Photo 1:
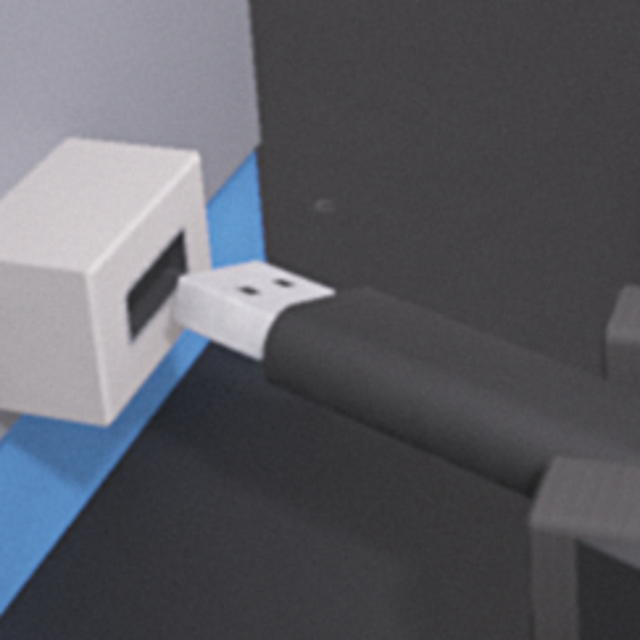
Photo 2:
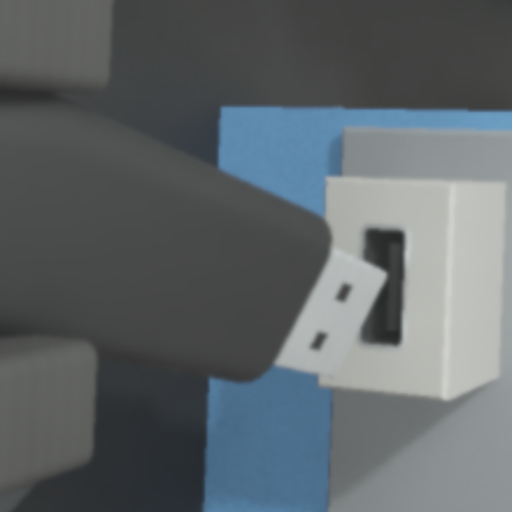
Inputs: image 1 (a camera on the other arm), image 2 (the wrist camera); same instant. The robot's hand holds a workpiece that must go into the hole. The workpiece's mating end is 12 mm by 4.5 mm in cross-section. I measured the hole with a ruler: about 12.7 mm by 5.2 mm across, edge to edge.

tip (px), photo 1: [214, 290]
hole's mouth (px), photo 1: [157, 284]
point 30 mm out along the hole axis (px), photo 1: [468, 326]
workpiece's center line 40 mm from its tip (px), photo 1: [586, 444]
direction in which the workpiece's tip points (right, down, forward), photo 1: [-0.82, -0.27, 0.51]
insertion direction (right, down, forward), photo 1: [-0.95, -0.10, 0.30]
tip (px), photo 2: [346, 317]
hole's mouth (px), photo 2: [383, 286]
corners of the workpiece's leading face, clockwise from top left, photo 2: [357, 258], [389, 274], [335, 379], [304, 361]
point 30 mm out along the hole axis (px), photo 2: [196, 323]
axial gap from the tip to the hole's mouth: 4.3 mm
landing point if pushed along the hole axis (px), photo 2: [367, 312]
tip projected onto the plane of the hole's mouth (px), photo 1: [172, 284]

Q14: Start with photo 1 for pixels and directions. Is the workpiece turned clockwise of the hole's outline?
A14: Yes.

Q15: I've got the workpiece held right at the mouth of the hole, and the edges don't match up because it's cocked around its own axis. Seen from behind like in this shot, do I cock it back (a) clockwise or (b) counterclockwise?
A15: b

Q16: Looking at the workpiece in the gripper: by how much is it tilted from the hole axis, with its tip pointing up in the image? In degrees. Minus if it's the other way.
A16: 12

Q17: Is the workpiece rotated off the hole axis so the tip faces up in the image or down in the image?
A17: up

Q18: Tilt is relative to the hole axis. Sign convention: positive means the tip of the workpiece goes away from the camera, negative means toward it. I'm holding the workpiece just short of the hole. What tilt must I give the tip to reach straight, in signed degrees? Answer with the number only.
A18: -12

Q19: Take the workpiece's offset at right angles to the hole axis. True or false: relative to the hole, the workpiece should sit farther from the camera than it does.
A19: False
